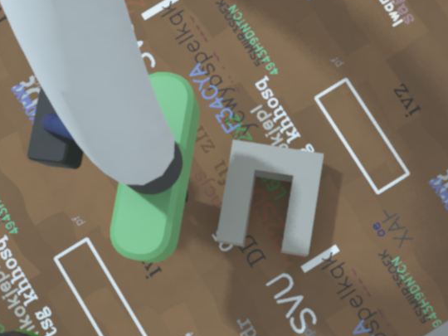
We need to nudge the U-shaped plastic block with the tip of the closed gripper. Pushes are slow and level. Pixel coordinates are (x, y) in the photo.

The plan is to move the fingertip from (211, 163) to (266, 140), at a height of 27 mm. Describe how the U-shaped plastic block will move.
It slides, and turns clockwise by about 25° (seen from above).

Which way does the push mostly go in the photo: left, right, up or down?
right
